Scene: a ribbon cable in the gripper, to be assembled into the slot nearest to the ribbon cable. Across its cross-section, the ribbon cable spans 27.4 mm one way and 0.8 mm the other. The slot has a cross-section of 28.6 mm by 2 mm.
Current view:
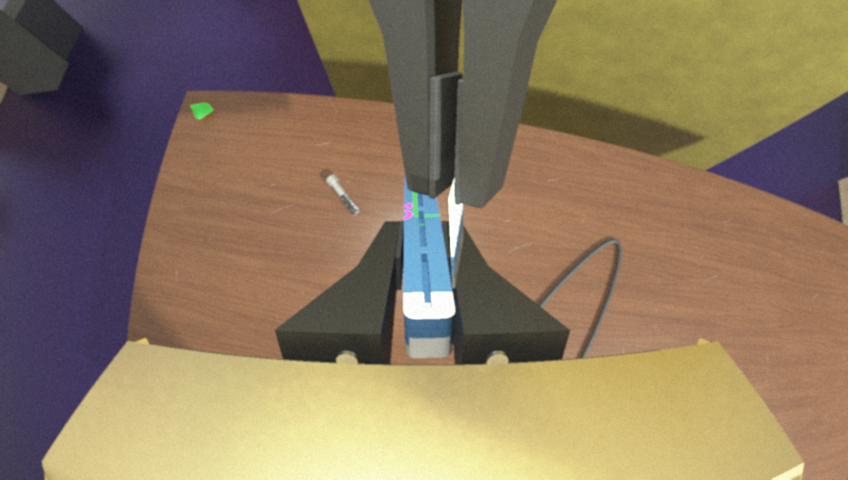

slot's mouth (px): (426, 276)
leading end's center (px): (458, 259)
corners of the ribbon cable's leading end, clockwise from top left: (461, 236), (463, 236), (455, 287), (452, 286)
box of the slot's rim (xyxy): [421, 252, 431, 306]
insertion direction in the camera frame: [0.00, 0.86, 0.51]
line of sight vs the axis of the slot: 54 degrees
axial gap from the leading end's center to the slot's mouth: 0.0077 m
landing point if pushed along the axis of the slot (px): (457, 280)
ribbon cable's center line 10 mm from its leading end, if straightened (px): (460, 229)
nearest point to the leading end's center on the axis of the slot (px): (426, 255)

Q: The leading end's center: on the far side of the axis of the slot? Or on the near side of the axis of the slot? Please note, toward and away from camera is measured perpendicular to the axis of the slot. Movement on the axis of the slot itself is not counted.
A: near side

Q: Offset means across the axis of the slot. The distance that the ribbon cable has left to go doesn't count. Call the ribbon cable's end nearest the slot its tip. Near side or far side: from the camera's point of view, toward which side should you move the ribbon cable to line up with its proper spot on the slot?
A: Far side

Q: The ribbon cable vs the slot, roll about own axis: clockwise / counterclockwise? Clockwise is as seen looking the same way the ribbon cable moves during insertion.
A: clockwise

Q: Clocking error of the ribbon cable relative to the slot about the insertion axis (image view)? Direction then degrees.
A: CW 12 deg

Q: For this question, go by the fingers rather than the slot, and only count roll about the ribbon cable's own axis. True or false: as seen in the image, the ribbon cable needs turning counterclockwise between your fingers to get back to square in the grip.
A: False

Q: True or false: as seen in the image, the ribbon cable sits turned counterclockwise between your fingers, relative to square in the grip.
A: True

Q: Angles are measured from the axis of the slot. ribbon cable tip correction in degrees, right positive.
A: -4

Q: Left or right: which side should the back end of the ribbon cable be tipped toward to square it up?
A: Right
